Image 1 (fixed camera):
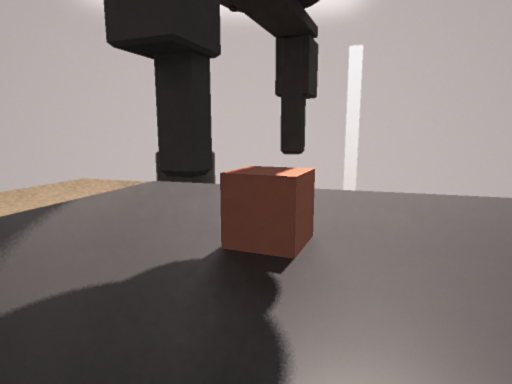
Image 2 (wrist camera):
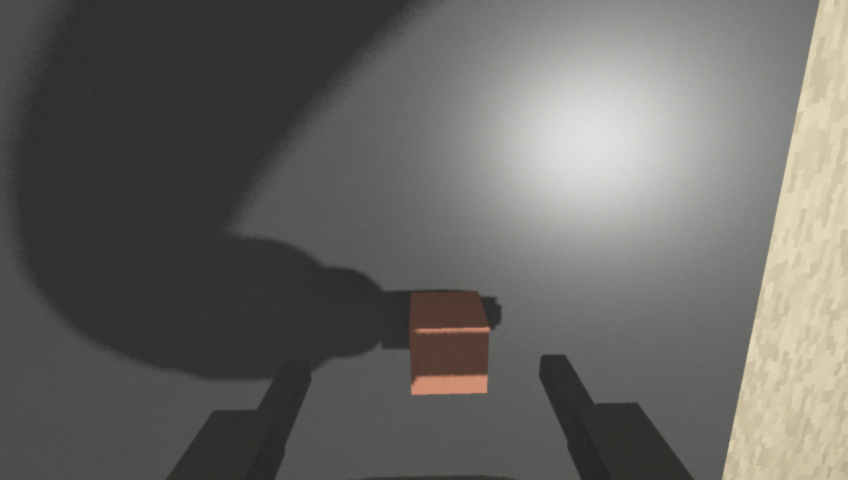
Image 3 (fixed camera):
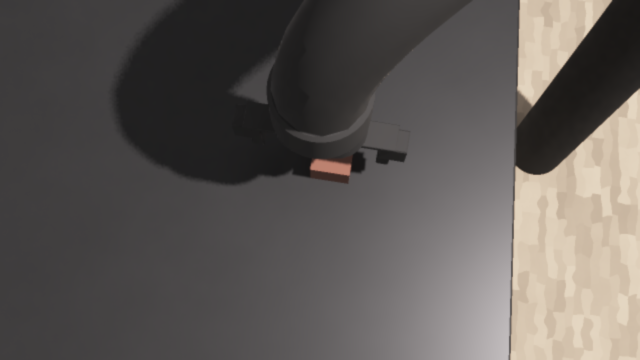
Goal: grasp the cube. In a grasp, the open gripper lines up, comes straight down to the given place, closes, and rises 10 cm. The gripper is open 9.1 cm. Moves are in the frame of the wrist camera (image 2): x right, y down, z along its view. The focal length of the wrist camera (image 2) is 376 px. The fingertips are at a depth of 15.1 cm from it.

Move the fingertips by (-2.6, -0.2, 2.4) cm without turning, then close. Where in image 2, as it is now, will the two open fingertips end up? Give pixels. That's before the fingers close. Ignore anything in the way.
(272, 346) and (467, 343)

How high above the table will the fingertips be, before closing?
1.3 cm

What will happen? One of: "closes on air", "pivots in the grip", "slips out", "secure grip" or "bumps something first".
bumps something first

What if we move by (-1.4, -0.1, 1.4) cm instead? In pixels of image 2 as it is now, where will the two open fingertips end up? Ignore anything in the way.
(288, 355) and (495, 351)
